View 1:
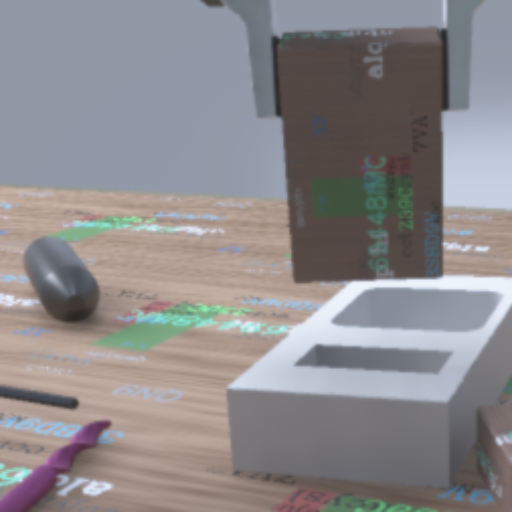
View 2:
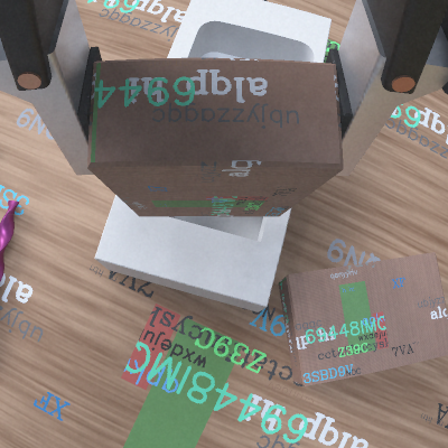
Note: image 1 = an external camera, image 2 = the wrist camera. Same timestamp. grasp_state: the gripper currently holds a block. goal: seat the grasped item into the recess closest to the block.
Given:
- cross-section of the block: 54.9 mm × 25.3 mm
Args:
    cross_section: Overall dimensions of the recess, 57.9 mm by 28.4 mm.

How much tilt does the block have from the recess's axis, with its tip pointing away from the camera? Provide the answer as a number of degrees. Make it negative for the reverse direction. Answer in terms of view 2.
9.0
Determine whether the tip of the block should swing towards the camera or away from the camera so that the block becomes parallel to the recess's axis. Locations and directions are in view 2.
towards
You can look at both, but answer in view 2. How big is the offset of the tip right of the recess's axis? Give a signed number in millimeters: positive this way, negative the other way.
0
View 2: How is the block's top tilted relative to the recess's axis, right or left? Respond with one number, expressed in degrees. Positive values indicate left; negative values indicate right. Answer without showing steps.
-0.6
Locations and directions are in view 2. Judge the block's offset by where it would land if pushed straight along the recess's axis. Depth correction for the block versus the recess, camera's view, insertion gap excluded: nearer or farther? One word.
farther
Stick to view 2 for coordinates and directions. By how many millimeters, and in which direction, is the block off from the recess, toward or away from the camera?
7 mm toward the camera
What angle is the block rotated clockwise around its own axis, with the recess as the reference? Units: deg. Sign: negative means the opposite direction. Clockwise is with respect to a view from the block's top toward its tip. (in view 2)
-15.8
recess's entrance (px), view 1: [374, 358]
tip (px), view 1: [368, 268]
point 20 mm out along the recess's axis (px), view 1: [372, 309]
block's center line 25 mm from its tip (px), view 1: [365, 205]
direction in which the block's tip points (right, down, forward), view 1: [0.04, 0.87, 0.49]
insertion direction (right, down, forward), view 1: [0.04, 0.94, 0.35]
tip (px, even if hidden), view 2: [209, 185]
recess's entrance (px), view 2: [209, 198]
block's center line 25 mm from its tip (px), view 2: [210, 170]
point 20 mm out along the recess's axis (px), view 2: [210, 183]
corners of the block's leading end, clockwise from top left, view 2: [143, 157], [274, 157], [276, 214], [142, 214]
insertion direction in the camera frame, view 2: [0.00, 0.17, 0.98]
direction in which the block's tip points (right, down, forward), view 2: [0.00, 0.02, 1.00]
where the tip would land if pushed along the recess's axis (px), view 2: [208, 212]
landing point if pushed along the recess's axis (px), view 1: [371, 364]
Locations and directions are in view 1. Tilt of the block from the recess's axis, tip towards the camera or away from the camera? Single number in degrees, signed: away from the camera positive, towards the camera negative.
9.1
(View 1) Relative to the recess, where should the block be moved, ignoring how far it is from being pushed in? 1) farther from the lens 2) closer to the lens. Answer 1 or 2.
1
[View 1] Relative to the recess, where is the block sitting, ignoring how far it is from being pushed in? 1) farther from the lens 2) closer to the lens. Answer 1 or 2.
2
